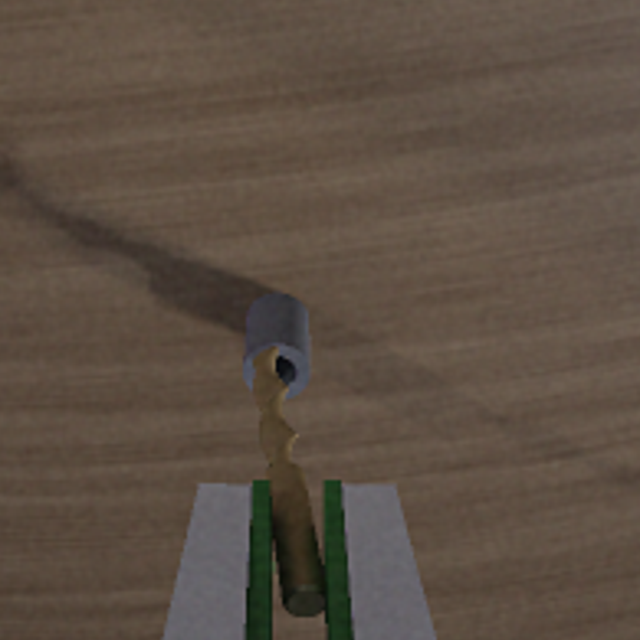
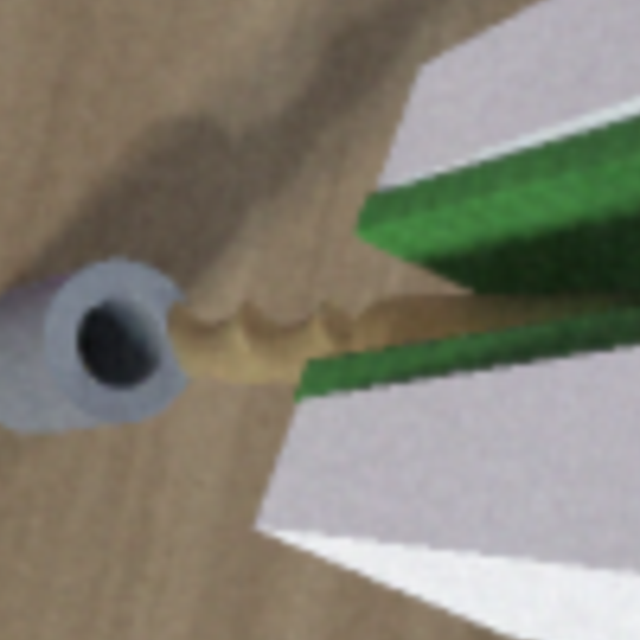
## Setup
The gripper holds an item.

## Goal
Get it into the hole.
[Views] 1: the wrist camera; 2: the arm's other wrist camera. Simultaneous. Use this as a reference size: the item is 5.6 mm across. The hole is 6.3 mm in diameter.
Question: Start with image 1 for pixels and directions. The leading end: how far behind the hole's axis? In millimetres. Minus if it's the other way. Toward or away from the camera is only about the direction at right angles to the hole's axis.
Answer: -3.8
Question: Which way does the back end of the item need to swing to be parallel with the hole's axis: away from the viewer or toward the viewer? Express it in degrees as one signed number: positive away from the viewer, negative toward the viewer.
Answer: 0
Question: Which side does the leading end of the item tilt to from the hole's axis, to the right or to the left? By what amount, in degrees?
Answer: left, 5°
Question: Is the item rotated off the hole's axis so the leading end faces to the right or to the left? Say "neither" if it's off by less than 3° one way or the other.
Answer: left
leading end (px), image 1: [265, 356]
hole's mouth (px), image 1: [276, 372]
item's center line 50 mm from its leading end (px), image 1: [294, 534]
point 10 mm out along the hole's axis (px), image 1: [275, 402]
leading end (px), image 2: [186, 339]
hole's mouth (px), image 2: [121, 341]
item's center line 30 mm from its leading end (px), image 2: [353, 344]
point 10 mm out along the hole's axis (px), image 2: [172, 330]
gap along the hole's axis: 1.5 mm
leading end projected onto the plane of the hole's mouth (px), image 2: [178, 341]
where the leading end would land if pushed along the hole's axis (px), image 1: [266, 352]
